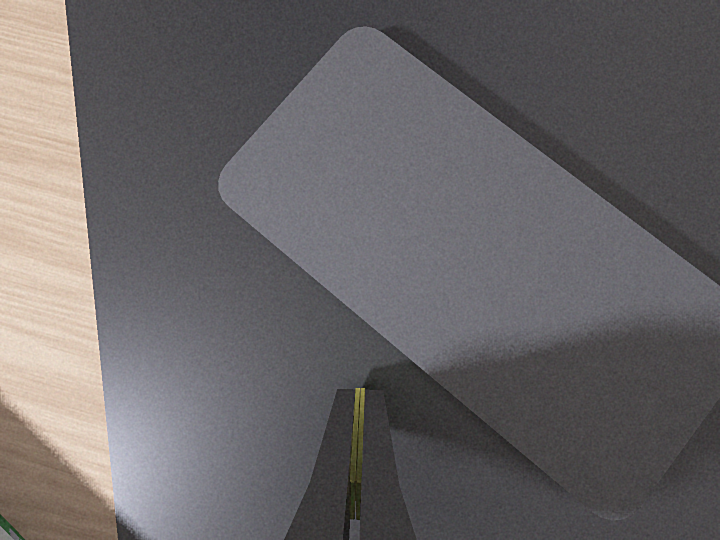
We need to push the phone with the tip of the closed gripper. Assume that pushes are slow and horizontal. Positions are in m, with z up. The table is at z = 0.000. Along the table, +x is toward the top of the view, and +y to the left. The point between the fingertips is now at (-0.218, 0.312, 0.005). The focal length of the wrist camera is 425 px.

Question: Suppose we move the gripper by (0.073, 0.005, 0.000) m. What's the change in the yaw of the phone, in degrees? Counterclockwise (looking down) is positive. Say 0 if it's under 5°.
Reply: -25

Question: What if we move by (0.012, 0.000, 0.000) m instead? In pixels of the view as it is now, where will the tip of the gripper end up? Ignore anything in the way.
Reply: (360, 361)
